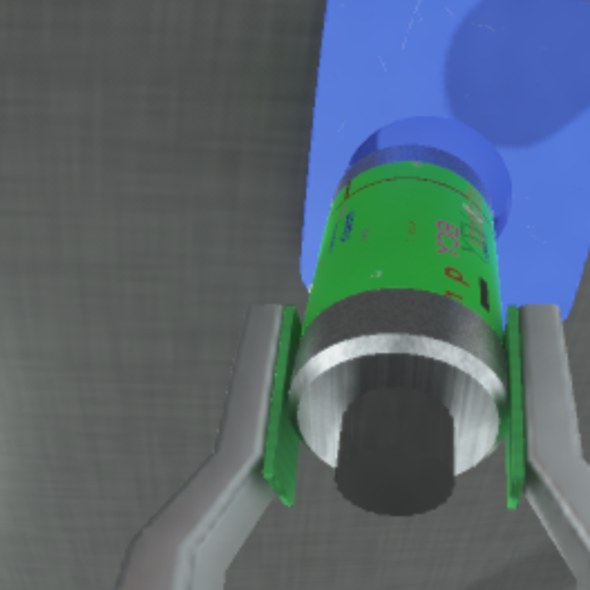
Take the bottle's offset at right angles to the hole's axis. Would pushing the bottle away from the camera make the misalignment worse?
No
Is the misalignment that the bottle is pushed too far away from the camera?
No
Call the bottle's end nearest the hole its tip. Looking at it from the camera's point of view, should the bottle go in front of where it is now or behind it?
behind
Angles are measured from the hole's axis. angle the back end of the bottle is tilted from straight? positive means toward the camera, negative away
-7.3°
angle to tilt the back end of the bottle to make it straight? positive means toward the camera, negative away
+7.3°
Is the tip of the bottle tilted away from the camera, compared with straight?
No
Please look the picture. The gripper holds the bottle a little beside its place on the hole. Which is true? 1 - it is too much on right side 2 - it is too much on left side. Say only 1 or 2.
2
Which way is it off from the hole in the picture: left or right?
Left
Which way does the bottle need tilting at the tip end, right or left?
Right
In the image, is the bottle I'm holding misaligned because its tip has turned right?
No
